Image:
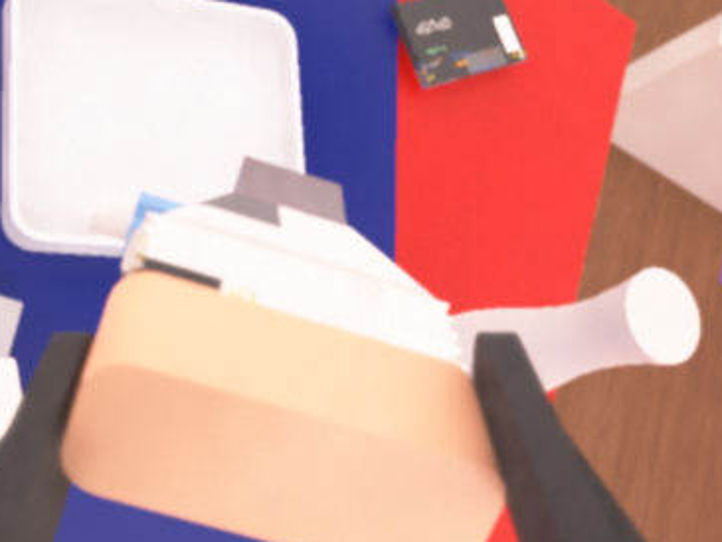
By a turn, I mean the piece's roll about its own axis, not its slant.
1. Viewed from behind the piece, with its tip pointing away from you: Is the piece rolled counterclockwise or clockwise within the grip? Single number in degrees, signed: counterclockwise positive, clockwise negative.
-18.7
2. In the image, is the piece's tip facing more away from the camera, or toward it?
Away
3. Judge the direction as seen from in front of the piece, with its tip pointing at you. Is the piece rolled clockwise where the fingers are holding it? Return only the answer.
No
